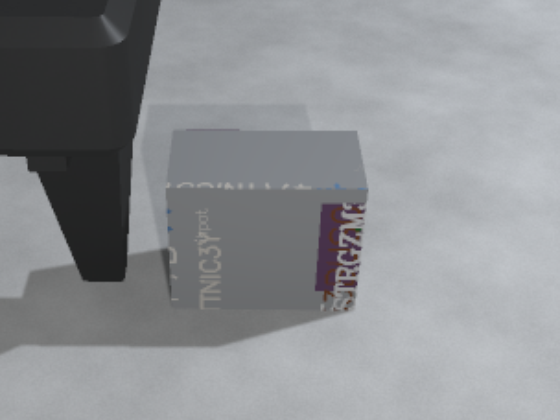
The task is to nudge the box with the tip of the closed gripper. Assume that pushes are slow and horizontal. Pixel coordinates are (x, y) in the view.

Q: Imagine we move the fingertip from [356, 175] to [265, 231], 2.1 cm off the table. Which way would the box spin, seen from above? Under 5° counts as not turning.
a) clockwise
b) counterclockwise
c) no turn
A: a
